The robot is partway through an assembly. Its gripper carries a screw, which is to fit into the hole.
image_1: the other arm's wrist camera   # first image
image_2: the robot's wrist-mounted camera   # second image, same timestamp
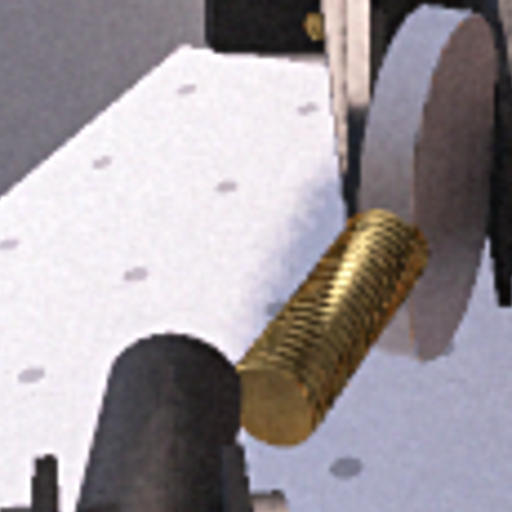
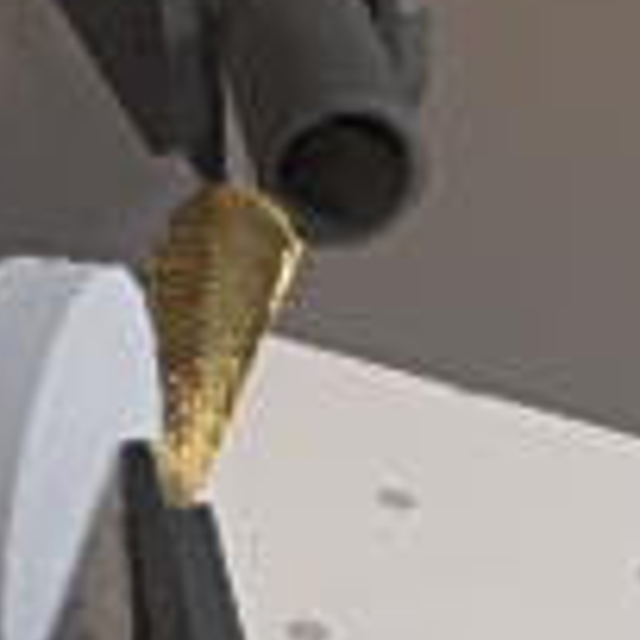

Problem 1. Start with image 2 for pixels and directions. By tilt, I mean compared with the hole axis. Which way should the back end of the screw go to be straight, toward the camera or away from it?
Away from the camera, by 7.9°.

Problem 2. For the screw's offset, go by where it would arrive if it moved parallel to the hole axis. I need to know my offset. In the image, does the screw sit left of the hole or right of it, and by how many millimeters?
Left of it, 9.2 mm

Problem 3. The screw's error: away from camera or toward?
Away from the camera.

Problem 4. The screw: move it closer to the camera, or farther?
Closer

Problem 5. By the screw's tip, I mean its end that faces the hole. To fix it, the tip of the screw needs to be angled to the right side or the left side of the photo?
It needs to be angled to the left side.

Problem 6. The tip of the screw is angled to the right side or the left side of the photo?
It is angled to the right side.

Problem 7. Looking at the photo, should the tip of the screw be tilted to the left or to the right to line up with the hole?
To the left.
